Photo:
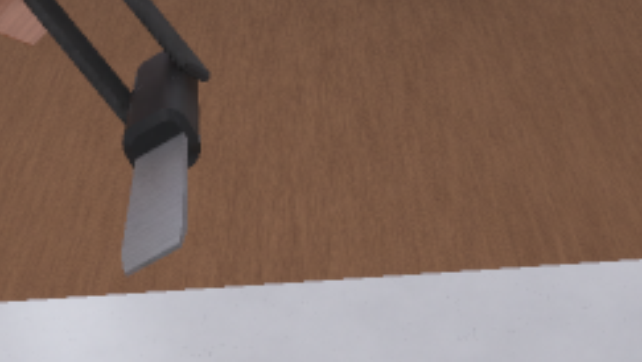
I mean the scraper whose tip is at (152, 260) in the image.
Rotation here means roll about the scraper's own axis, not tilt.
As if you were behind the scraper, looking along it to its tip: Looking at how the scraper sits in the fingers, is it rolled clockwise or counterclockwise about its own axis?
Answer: Counterclockwise
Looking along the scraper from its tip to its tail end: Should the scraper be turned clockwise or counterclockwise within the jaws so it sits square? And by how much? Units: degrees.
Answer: Counterclockwise, 14 degrees
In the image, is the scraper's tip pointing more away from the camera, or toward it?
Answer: Toward
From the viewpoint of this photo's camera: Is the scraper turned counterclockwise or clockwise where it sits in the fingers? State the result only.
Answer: Clockwise
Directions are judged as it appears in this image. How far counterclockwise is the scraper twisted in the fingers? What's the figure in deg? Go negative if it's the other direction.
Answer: -14
